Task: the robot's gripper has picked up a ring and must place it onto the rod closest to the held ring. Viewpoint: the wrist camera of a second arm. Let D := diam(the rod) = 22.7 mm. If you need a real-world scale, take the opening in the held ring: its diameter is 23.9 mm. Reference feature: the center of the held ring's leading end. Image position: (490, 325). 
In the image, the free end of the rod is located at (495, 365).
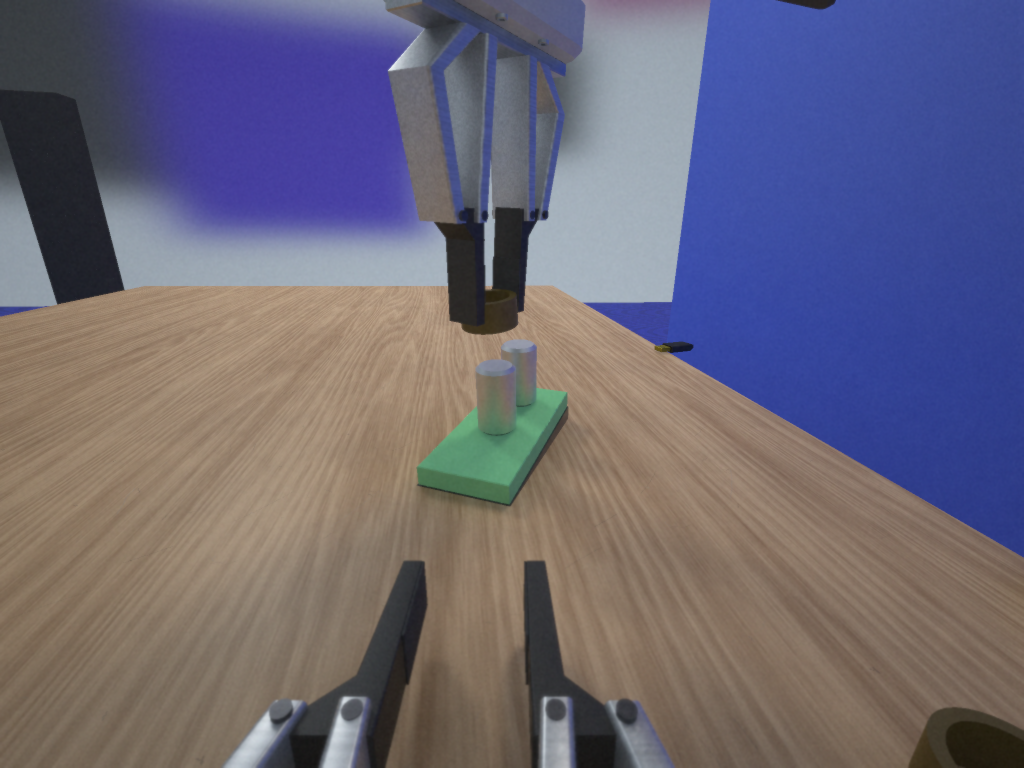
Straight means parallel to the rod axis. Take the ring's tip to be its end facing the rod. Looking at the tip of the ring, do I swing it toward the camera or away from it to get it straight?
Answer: Toward
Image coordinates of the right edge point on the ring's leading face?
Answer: (518, 323)
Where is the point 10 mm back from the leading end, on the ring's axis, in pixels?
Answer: (488, 307)
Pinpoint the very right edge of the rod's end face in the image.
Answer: (512, 364)
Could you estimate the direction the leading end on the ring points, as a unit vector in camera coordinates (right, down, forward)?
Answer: [0.07, 0.90, 0.43]
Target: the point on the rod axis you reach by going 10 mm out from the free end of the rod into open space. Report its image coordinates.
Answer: (494, 348)
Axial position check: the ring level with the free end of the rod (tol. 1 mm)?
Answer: No
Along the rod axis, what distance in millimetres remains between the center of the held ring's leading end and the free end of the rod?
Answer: 22 mm
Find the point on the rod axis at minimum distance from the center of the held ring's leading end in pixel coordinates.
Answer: (494, 326)
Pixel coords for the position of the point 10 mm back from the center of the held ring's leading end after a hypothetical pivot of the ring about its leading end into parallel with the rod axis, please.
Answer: (489, 307)
